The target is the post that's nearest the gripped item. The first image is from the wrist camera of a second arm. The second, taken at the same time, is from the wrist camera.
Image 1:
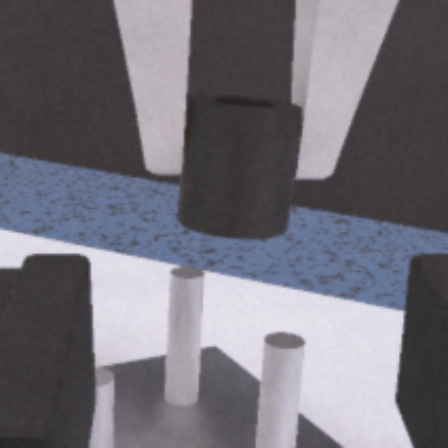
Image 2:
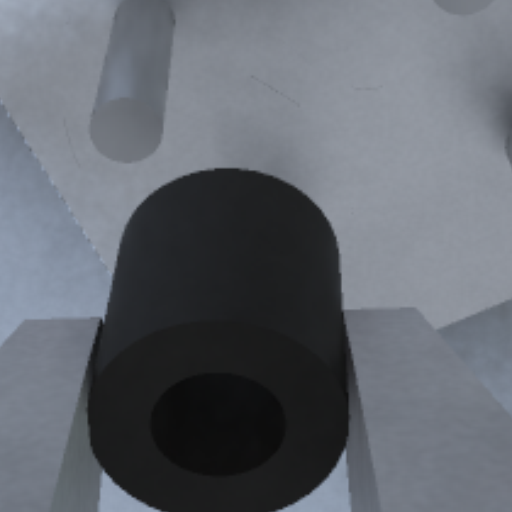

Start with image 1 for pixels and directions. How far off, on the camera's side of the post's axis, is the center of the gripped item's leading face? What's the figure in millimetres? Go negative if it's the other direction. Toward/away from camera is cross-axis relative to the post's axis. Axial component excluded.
-1.1
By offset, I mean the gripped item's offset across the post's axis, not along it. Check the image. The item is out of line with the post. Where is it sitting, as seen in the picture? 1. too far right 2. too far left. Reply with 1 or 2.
2
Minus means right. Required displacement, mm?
-9.5 mm
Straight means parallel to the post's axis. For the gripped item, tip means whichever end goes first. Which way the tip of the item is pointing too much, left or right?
It points too much to the left.
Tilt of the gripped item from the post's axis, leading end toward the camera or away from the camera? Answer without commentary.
toward
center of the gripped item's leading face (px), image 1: (232, 224)
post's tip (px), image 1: (284, 340)
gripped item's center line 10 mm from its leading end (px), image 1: (238, 160)
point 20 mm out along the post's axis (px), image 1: (295, 219)
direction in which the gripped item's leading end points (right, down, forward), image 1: [-0.08, 0.96, 0.28]
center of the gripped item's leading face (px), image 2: (229, 260)
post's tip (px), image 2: (126, 130)
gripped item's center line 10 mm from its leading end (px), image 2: (224, 341)
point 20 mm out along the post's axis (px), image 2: (105, 249)
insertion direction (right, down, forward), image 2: [-0.08, -0.43, 0.90]
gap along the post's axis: 18.0 mm
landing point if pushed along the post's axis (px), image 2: (230, 153)
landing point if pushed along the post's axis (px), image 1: (225, 332)
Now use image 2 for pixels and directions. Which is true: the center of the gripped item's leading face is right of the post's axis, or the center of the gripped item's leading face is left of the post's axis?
right
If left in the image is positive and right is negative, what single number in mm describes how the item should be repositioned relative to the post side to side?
+9.5 mm
